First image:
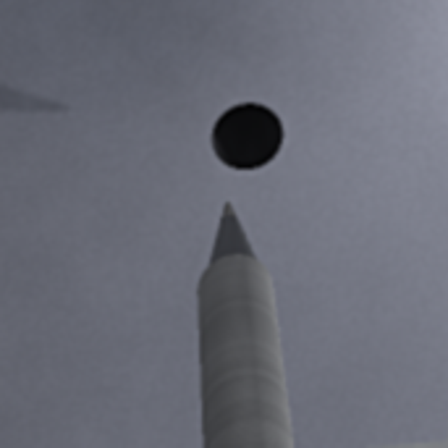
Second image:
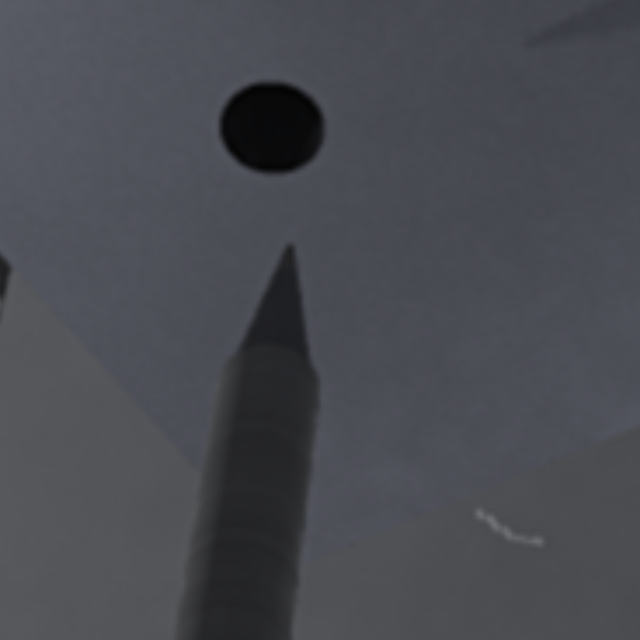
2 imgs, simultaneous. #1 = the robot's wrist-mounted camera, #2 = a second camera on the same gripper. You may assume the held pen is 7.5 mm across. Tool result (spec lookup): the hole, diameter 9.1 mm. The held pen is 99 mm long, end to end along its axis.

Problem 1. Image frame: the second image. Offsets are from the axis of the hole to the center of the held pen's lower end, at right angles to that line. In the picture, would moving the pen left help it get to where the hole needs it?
Yes
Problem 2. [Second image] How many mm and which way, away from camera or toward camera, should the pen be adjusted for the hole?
2.3 mm away from the camera.
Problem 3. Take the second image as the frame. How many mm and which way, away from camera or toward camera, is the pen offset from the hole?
2.3 mm toward the camera.
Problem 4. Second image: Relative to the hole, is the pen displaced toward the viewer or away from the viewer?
Toward the viewer
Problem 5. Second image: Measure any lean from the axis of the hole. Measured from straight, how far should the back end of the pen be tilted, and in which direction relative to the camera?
3°, away from the camera
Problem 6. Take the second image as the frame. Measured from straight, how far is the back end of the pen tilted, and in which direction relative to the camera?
3°, toward the camera
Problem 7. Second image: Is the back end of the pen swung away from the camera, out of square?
No
